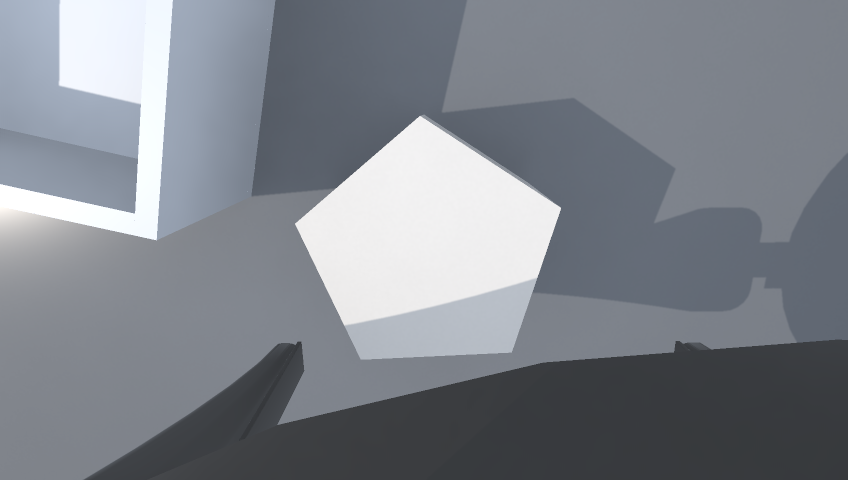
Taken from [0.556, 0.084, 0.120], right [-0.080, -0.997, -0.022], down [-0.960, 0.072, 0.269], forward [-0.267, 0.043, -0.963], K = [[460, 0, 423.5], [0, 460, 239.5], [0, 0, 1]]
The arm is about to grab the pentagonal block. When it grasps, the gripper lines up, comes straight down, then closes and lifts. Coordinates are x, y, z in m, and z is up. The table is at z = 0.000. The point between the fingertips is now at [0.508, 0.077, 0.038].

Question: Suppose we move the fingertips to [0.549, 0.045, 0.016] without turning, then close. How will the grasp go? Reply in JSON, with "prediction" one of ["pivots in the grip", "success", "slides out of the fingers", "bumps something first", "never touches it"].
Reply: {"prediction": "bumps something first"}

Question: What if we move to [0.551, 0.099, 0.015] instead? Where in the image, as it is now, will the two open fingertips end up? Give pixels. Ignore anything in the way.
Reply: [210, 144] and [536, 140]

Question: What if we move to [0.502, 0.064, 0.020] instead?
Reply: [381, 338] and [692, 338]
